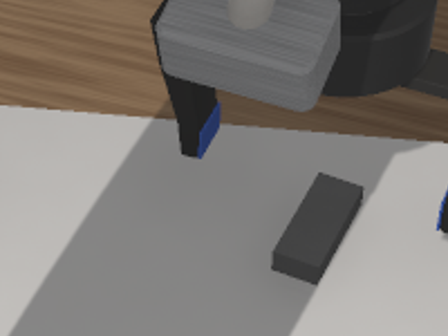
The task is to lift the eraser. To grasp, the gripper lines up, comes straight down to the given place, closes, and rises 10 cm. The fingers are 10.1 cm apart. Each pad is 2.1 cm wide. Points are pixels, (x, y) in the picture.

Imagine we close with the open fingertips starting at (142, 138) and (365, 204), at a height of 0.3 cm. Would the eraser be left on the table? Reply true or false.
true
